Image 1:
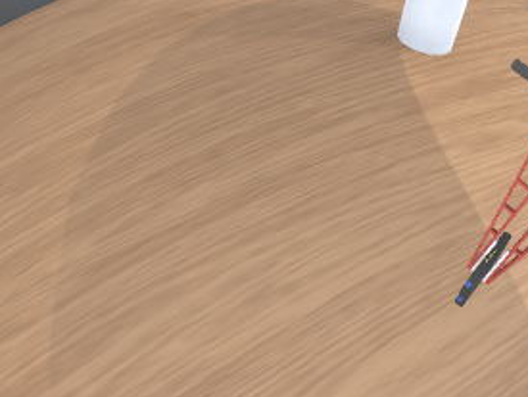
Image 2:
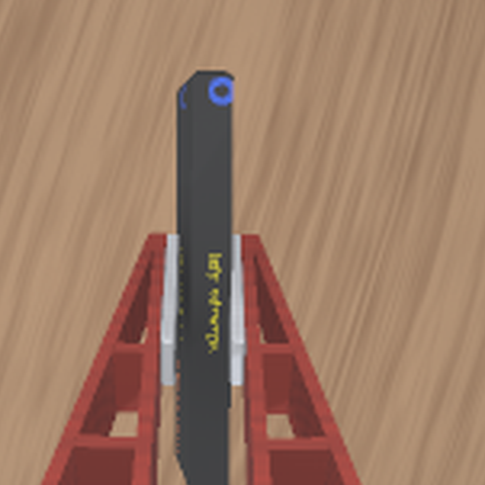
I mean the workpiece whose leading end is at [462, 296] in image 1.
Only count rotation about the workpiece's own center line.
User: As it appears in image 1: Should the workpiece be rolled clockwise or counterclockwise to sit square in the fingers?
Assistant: Clockwise
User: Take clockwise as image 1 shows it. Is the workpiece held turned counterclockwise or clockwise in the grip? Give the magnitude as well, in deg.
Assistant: Counterclockwise, 8 degrees
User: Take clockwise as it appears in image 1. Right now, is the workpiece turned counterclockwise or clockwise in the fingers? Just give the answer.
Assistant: Counterclockwise
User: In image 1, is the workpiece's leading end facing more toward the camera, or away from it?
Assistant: Toward
